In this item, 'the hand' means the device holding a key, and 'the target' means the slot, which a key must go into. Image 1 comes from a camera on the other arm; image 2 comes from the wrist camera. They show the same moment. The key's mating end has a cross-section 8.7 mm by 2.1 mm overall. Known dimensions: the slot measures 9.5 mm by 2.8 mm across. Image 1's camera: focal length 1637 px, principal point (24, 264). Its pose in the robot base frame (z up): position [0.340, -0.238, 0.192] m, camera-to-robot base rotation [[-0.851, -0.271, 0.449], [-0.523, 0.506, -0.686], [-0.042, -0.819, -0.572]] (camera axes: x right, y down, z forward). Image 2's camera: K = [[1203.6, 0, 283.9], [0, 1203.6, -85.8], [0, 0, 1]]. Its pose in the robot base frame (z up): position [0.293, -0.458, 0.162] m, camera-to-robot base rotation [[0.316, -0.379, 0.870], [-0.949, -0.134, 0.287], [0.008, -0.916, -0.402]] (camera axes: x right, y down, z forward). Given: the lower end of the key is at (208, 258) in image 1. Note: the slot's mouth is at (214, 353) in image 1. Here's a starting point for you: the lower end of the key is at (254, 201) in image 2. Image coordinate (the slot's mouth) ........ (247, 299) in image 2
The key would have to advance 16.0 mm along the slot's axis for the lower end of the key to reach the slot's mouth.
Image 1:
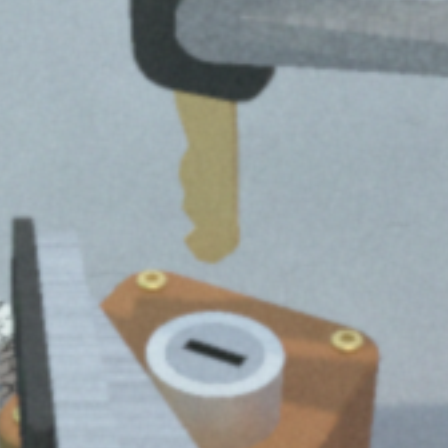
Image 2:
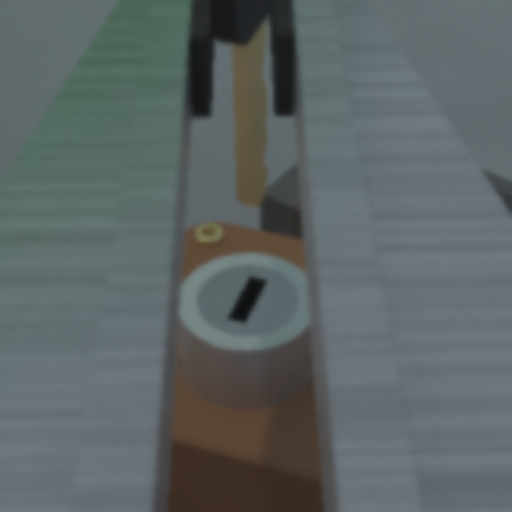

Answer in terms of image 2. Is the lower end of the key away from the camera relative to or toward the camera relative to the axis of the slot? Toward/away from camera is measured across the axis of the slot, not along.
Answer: Away
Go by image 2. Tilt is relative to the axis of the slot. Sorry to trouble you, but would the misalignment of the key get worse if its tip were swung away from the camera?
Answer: No
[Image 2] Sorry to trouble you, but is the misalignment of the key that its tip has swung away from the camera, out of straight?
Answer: No
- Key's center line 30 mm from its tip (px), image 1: (203, 72)
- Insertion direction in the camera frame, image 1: [0.04, 0.82, 0.57]
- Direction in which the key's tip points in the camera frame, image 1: [0.09, 0.81, 0.58]
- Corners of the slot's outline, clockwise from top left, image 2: (249, 276), (268, 280), (245, 324), (226, 319)
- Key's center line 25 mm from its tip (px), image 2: (250, 40)
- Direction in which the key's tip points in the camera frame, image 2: [0.01, 0.93, 0.36]
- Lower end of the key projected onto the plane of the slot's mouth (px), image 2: (254, 292)
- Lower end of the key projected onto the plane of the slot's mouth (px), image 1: (206, 348)
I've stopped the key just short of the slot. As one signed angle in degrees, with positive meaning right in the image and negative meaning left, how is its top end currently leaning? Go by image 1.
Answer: -3°
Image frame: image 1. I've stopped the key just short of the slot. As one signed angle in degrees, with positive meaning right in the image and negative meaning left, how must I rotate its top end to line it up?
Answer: 3°
